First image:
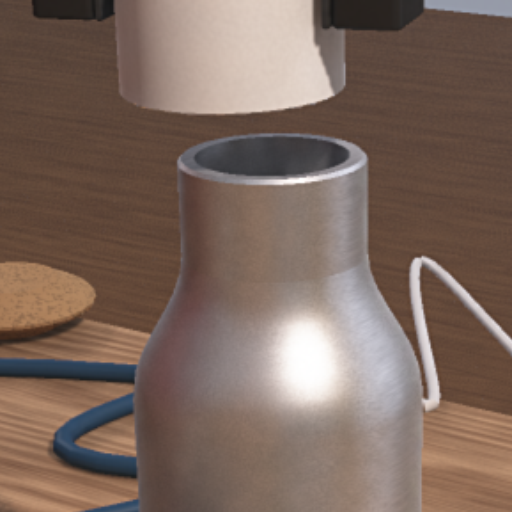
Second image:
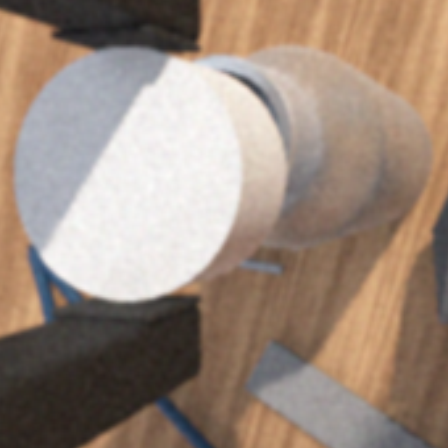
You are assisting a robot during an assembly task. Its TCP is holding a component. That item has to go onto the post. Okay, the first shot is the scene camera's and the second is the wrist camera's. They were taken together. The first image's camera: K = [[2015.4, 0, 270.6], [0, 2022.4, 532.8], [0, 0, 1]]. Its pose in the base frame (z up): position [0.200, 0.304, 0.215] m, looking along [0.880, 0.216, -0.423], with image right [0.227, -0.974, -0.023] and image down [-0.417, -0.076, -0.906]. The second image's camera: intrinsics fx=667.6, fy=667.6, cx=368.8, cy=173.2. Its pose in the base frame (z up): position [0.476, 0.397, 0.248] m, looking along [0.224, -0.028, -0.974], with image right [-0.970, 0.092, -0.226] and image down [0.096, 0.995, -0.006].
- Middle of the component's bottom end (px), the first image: (232, 88)
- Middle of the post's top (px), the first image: (272, 155)
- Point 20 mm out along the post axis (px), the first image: (269, 38)
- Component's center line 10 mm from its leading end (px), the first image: (230, 29)
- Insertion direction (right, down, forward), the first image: [0.02, 0.91, 0.42]
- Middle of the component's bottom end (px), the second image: (185, 173)
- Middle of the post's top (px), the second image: (216, 138)
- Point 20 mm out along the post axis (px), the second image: (162, 131)
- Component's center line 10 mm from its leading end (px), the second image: (156, 173)
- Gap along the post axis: 11.2 mm
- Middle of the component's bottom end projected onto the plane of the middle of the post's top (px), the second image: (213, 174)
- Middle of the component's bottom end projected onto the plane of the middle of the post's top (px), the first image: (234, 152)

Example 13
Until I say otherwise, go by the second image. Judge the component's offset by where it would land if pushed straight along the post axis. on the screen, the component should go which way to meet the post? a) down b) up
b

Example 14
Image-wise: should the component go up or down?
Up
